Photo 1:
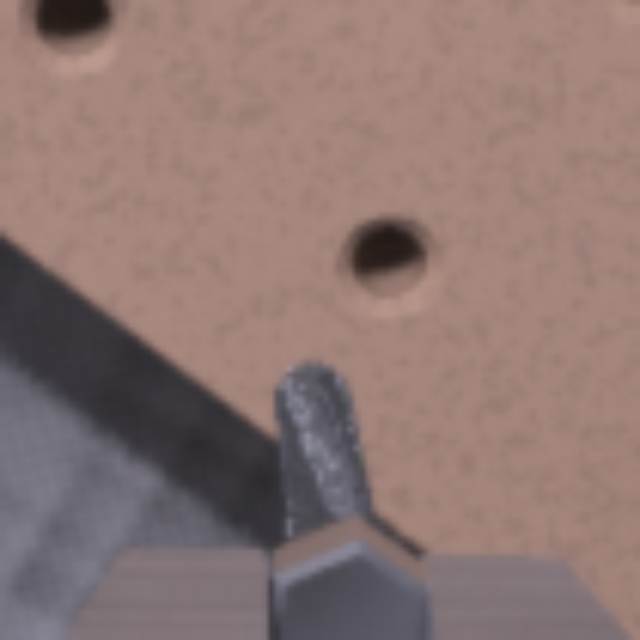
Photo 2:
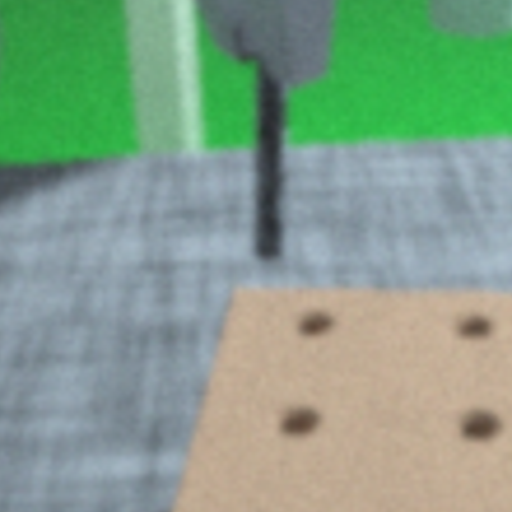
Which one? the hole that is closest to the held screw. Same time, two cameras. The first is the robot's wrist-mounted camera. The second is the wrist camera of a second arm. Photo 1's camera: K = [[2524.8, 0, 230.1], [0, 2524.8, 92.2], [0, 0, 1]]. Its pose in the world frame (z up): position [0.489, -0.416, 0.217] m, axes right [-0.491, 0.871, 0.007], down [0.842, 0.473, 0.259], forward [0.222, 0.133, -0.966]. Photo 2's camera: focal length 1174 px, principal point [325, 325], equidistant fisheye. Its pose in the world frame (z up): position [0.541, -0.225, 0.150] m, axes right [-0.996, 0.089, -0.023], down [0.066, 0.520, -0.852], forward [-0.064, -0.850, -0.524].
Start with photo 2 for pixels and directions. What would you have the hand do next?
Swing the held screw's tail end 3° left, pivoting on its tip. Move the held screw 3.1 mm right and 6.0 mm closer to the camera. Then push it straight in.
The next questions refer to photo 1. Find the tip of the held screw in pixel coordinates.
[312, 398]
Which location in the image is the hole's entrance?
[390, 267]
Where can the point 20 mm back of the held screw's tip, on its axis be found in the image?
[330, 511]
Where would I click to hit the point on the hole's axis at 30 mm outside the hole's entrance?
[423, 424]
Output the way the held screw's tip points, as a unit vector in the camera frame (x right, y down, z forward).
[-0.02, -0.20, 0.98]
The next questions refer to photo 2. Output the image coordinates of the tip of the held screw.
[268, 254]
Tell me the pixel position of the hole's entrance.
[297, 420]
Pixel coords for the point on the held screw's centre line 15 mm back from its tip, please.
[270, 162]
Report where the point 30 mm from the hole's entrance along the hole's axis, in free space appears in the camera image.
[289, 253]
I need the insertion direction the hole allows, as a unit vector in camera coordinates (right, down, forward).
[0.02, 0.85, 0.52]
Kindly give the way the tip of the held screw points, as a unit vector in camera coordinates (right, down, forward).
[-0.04, 0.87, 0.50]
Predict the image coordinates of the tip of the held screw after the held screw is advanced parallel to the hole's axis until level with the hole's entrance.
[276, 400]
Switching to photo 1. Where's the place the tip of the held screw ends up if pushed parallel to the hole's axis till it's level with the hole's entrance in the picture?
[298, 262]
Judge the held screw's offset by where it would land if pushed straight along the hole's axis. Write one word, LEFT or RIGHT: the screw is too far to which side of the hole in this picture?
LEFT
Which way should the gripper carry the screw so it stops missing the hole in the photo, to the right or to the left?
It should carry it to the right.
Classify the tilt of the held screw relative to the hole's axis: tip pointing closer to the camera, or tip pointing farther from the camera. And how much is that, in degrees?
4° farther
